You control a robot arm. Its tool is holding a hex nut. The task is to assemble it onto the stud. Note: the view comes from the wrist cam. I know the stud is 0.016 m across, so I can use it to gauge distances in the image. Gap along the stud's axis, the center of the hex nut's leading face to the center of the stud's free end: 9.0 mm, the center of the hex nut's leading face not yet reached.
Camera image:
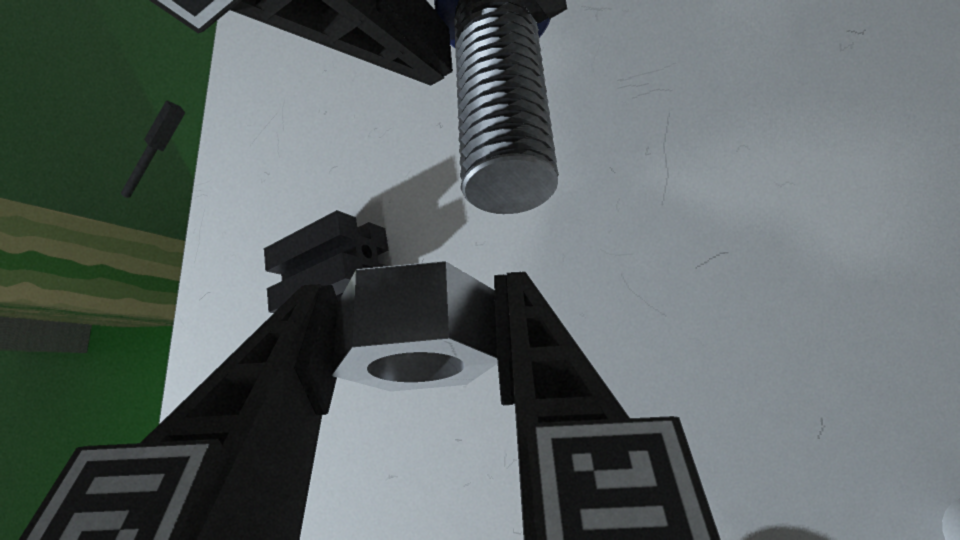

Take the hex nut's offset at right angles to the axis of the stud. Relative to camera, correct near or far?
Near

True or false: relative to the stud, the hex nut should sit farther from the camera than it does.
False

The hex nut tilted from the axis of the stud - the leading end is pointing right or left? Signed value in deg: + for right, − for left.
-1

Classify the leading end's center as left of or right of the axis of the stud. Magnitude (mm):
16.9 mm left

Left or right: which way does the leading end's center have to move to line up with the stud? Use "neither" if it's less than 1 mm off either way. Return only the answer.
Right

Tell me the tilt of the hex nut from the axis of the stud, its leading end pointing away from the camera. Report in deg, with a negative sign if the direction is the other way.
0

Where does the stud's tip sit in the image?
[510, 189]

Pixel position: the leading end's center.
[415, 296]

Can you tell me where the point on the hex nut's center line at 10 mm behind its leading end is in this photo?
[416, 348]

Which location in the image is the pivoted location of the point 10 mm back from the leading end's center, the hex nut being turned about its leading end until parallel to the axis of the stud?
[415, 348]

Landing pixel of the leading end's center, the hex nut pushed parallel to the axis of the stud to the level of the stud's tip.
[415, 254]
